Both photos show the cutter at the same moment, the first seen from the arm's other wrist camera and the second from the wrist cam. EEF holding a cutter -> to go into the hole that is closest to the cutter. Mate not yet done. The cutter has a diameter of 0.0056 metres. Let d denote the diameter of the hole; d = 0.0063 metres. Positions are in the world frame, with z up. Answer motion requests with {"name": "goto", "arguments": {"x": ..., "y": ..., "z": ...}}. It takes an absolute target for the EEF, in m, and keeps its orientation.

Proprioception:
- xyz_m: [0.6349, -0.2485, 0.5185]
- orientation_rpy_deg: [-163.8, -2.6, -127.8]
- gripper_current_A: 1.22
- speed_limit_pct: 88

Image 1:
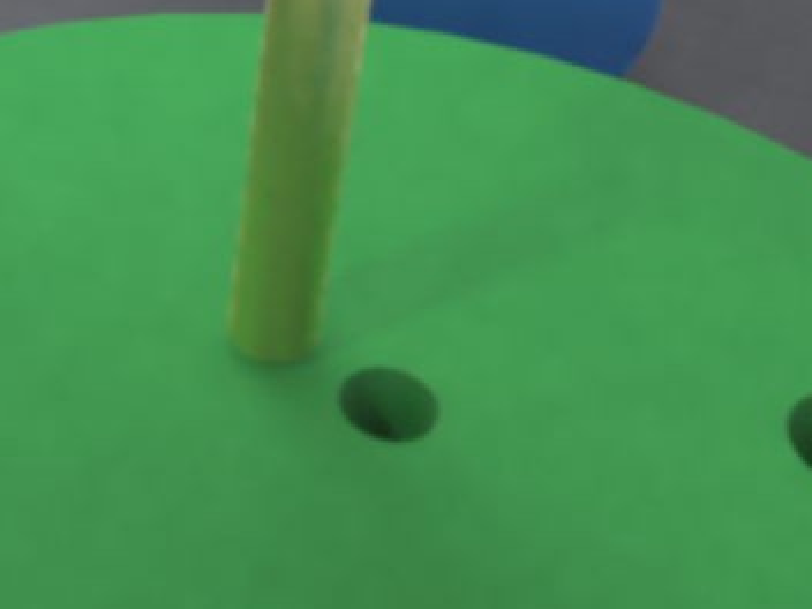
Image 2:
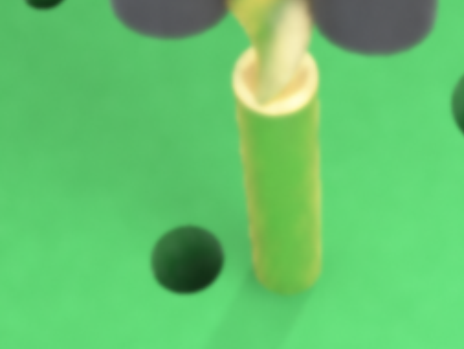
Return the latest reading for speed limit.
88%

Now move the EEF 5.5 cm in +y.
{"name": "goto", "arguments": {"x": 0.6349, "y": -0.1935, "z": 0.5185}}
